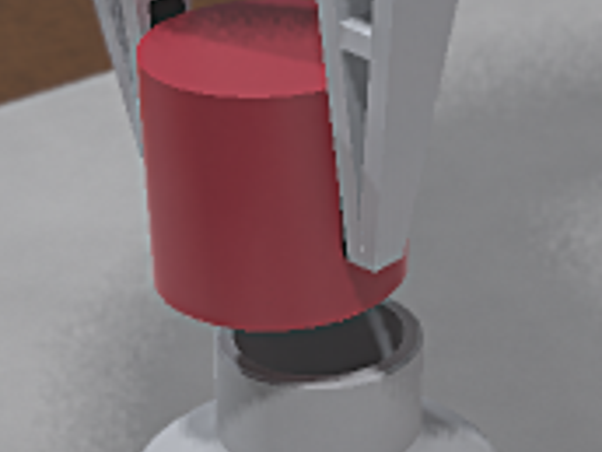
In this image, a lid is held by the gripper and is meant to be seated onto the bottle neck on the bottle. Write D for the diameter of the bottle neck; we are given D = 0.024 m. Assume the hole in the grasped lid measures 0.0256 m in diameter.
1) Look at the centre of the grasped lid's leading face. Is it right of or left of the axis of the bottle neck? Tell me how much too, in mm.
left, 4.2 mm
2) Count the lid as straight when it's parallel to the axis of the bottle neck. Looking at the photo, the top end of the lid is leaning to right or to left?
left
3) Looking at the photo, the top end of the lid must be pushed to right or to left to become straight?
right
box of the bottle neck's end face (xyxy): [218, 284, 418, 383]
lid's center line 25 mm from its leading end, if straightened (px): (279, 64)
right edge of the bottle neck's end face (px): (418, 330)
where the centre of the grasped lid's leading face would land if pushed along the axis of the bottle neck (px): (282, 339)
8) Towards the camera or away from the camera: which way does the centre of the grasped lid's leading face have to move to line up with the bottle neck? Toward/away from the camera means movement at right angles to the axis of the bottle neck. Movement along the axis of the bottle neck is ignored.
away
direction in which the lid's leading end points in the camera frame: [0.00, 0.93, 0.37]
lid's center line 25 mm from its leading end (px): (270, 64)
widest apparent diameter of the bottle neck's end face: 201 px
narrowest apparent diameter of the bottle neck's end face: 99 px
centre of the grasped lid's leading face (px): (281, 269)
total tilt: 2°
